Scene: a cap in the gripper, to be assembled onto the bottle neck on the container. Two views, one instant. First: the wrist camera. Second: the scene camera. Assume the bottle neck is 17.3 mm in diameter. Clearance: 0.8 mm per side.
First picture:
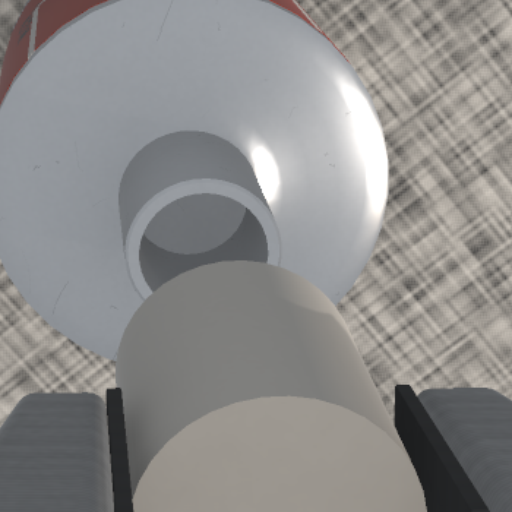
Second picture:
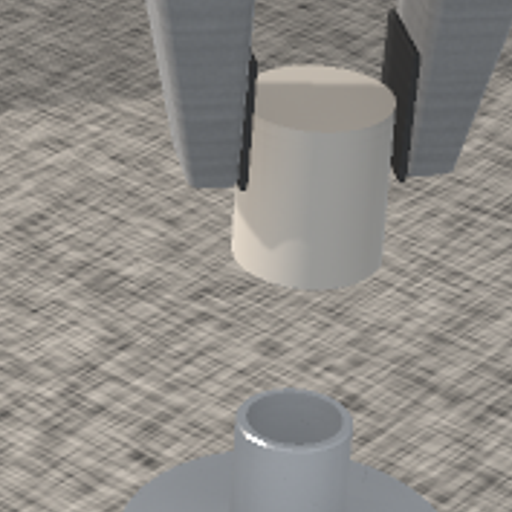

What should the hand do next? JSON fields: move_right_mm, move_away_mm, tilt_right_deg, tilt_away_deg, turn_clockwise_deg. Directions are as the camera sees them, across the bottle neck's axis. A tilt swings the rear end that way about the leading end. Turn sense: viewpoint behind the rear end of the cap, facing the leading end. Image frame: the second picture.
{"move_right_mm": 0.0, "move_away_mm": 0.1, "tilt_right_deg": 0, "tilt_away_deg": 0, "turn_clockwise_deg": 0}
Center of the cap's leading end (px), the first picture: (234, 370)
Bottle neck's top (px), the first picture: (203, 254)
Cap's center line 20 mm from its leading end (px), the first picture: (267, 495)
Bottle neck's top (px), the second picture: (294, 418)
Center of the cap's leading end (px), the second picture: (306, 254)
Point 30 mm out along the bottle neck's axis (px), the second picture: (307, 238)
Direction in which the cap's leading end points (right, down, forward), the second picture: [-0.03, 0.88, 0.47]
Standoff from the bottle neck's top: 27.6 mm
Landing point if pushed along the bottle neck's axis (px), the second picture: (294, 418)
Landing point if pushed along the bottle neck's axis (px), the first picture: (203, 253)
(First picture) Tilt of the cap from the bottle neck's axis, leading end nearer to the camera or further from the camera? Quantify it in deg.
0 degrees
